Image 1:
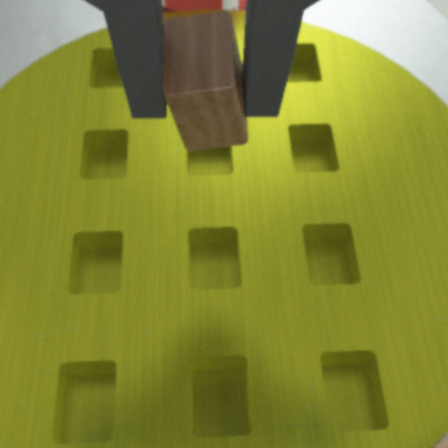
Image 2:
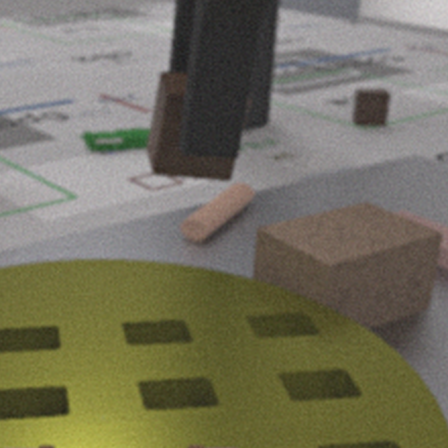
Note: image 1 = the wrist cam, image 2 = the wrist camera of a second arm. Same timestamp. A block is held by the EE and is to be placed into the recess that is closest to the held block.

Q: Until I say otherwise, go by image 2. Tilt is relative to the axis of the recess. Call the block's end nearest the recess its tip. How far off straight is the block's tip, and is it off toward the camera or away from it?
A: 8°, away from the camera

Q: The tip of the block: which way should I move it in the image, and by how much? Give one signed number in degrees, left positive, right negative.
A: -8°

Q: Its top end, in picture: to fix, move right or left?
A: left

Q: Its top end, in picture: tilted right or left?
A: right
